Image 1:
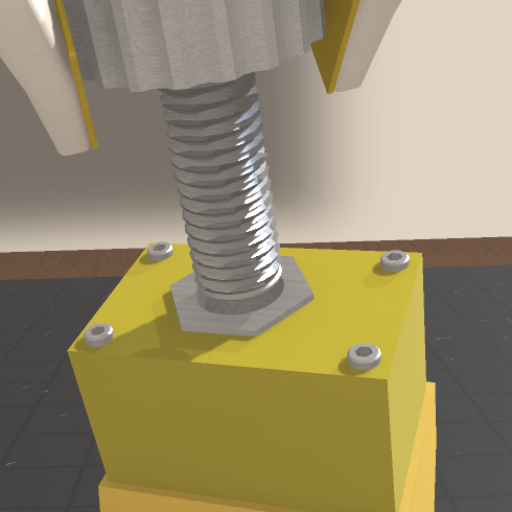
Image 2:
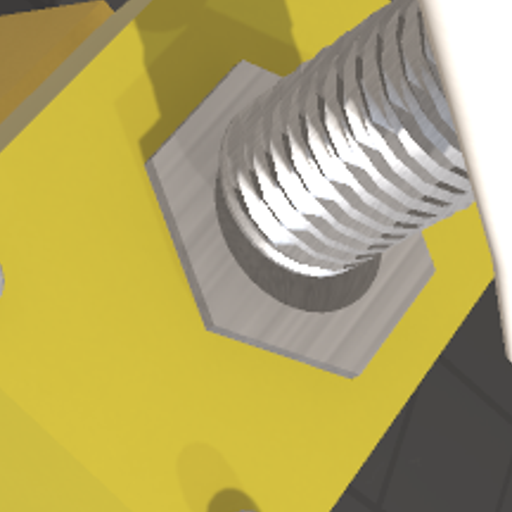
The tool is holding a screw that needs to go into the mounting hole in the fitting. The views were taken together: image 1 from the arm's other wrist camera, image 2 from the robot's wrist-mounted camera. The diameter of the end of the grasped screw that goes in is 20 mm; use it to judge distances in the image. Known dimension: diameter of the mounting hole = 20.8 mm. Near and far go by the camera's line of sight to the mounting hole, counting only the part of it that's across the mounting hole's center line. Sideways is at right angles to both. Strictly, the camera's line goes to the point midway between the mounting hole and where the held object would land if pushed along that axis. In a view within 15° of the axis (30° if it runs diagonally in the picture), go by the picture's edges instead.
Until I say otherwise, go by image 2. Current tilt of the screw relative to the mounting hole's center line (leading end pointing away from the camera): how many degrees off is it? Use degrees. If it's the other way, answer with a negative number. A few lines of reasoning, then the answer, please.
If it were straight, the screw would be seen about 40° from end-on
It's seen about 40° from end-on
Its back end leans 40 - 40 = 0°
Answer: 0
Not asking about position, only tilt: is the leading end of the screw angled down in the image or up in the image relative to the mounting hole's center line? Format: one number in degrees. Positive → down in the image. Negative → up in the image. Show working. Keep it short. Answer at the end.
Leading end at x=298, y=188
20 mm back along its center line: x=412, y=117
If it were straight, that would be at x=412, y=117
The difference has a component of 0.0 px up in the image
At about 10.8 px/mm, that's 0.0 / 10.8 = 0.0 mm
Its back end leans asin(0.0 / 20) = 0° that way
Answer: 0
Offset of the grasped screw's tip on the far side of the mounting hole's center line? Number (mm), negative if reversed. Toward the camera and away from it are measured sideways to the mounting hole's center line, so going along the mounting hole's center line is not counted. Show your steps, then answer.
Image 2: leading end at x=298, y=188, mounting hole at x=301, y=217
Image 1: leading end at x=239, y=278, mounting hole at x=239, y=289
Let g be the gap along the axis, d the offset away from image 2's camera, and s the offset downward in image 2
s ≈ -2.7 mm
In image 2 it looks 1.3 mm out along the axis: 0.64 g + 0.77 d + 0.01 s = 1.3
In image 1 it looks 0.5 mm across the axis (right is positive): -0.79 d + 0.61 s = 0.5
Solving: g = 5.3 mm, d = -2.7 mm
Answer: -2.7
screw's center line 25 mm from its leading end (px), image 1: x=222, y=176
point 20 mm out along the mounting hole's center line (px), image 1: x=226, y=212
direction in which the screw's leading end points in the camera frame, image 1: [0.15, 0.83, 0.54]
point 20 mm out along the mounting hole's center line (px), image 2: x=412, y=151
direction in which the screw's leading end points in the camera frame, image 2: [-0.67, 0.21, 0.71]
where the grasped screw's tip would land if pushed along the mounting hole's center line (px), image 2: x=270, y=205
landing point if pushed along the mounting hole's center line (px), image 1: x=242, y=297
